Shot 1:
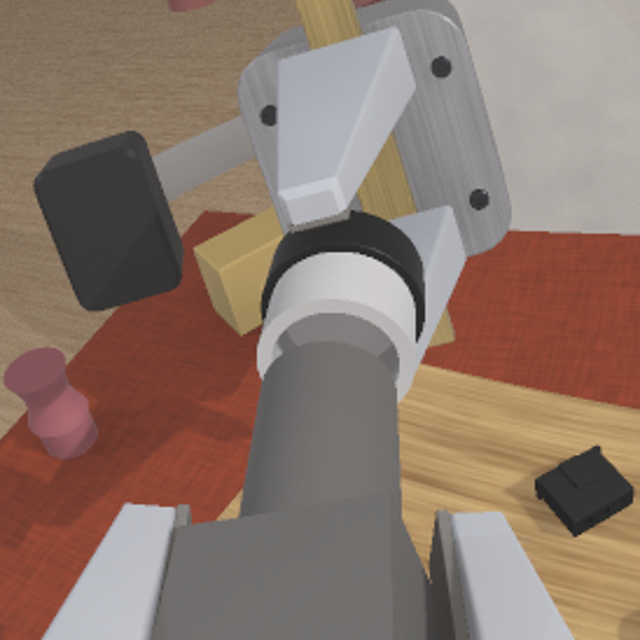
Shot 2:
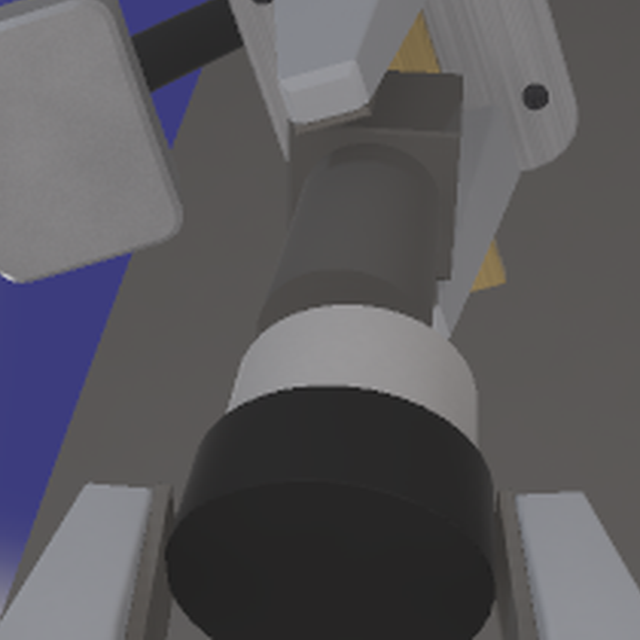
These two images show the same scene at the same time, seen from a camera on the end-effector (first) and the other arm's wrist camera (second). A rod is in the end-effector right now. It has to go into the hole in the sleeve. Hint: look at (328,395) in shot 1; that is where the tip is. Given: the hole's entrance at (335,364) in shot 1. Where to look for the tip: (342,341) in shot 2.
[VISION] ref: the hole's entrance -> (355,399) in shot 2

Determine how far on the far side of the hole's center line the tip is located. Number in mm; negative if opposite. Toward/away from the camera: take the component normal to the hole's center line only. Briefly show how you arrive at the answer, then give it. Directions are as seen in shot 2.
Shot 2: tip at (342,341), hole at (355,399)
Shot 1: tip at (328,395), hole at (335,364)
Let g be the gap along the axis, d the offset away from shot 2's camera, and s the offset to the right in shot 2
s ≈ -2.1 mm
In shot 2 it looks 5.8 mm out along the axis: 0.66 g - 0.75 d - 0.01 s = 5.8
In shot 1 it looks -0.3 mm across the axis (right is positive): 0.87 d + 0.5 s = -0.3
Solving: g = 9.7 mm, d = 0.9 mm
=> 0.9
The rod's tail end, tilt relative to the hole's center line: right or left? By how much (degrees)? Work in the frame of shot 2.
1° right
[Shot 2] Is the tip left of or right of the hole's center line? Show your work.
Tip at (342,341), hole at (355,399)
Gap along the axis ≈ 9.7 mm
Pushed straight in, it lands at (332,402)
Its miss has a component of 22.8 px left
Scale that way ≈ 10.67 px/mm
Offset = 22.8 / 10.67 = 2.1 mm
=> Left
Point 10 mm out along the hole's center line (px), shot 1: (329,409)
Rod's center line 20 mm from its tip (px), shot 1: (321,505)
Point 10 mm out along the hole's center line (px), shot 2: (364,336)
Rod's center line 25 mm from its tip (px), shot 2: (366,225)
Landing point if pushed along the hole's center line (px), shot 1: (334,351)
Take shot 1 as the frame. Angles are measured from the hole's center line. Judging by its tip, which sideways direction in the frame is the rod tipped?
Left
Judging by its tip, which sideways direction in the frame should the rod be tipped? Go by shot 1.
Right
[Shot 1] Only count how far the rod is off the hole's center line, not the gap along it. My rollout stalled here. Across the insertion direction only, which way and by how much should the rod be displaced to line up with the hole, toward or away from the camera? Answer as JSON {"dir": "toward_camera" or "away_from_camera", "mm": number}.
{"dir": "away_from_camera", "mm": 2.3}
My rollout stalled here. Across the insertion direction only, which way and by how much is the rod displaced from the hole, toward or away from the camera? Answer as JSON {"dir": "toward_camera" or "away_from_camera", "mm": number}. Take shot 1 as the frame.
{"dir": "toward_camera", "mm": 2.3}
